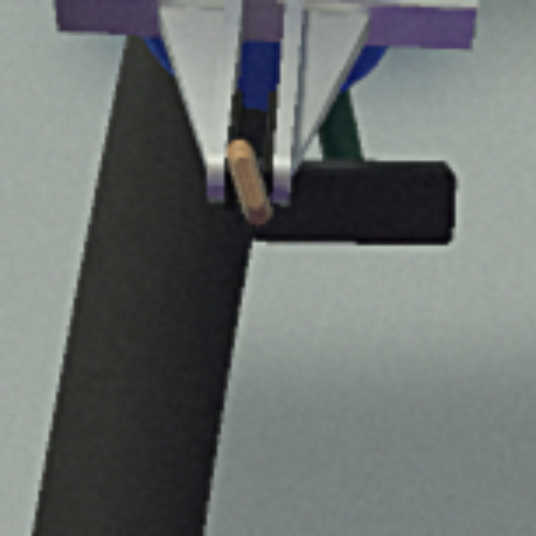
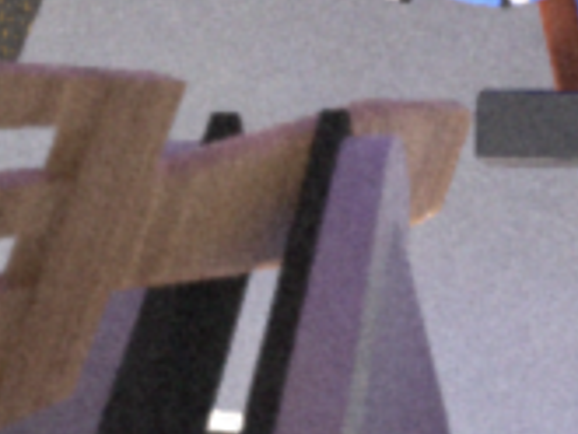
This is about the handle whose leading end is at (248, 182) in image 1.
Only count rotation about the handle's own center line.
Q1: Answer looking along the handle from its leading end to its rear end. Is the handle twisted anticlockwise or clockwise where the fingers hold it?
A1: Anticlockwise
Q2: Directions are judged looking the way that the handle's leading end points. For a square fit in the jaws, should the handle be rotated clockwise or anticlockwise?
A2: Anticlockwise
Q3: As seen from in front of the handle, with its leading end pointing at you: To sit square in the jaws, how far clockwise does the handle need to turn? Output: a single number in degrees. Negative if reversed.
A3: 20
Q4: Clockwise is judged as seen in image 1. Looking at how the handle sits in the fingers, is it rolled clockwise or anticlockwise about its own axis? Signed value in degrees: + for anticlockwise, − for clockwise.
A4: 20
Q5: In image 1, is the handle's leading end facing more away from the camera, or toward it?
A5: Toward
